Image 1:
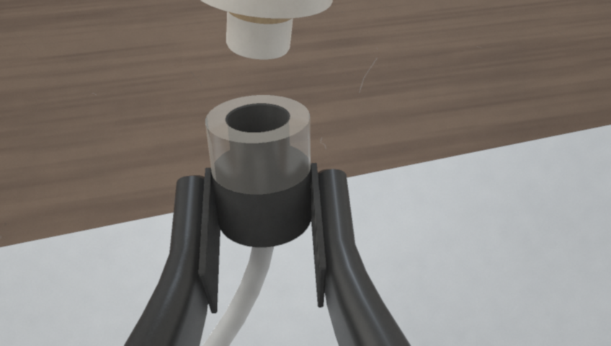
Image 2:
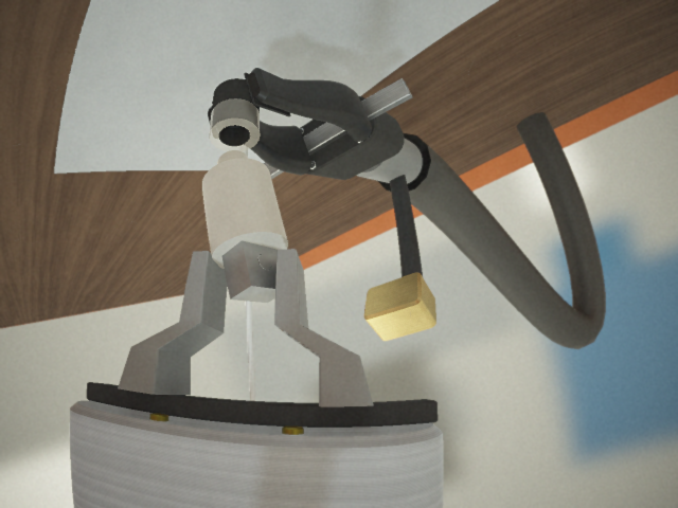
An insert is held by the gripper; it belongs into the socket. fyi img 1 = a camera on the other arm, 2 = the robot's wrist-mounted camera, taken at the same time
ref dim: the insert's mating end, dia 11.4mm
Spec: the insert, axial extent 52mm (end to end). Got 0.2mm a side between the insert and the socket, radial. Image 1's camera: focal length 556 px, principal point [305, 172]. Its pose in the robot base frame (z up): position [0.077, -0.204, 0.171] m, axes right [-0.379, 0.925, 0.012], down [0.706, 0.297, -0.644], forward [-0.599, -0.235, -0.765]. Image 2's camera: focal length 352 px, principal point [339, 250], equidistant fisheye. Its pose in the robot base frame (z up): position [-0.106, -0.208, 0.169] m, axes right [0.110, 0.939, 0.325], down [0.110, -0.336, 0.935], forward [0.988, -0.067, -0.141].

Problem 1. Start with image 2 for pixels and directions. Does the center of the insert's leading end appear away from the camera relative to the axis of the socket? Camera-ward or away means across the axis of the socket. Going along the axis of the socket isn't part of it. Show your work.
Image 2: leading end at [232, 160], socket at [234, 136]
Image 1: leading end at [258, 46], socket at [257, 117]
Let g be the gap along the axis, d the offset away from image 2's camera, and s the offset to the right in image 2
s ≈ -0.5 mm
In image 2 it looks 8.9 mm out along the axis: 0.74 g + 0.68 d = 8.9
In image 1 it looks 12.6 mm out along the axis: 0.89 g - 0.27 d - 0.36 s = 12.6
Solving: g = 13.5 mm, d = -1.6 mm
=> no

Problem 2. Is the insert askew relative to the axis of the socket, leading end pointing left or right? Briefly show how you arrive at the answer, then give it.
Leading end at [232, 160]
50 mm back along its center line: [258, 288]
If it were straight, that would be at [235, 294]
The difference has a component of 23.4 px right
At about 3.36 px/mm, that's 23.4 / 3.36 = 7.0 mm
Its rear end leans asin(7.0 / 50) = 8° that way, so its leading end points left
=> left

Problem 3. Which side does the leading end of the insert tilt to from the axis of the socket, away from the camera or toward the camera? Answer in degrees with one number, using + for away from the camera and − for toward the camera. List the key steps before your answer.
If it were straight, the insert would be seen about 51° from end-on
It's seen about 48° from end-on
Its rear end leans 51 - 48 = 3° toward the camera, so its leading end points away from the camera
=> 3
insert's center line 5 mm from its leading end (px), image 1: [260, 19]
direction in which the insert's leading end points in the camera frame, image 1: [-0.12, 0.80, 0.59]
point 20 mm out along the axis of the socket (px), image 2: [233, 177]
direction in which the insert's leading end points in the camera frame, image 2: [-0.30, -0.87, 0.39]
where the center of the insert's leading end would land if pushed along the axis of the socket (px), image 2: [233, 133]
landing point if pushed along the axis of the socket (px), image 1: [262, 113]
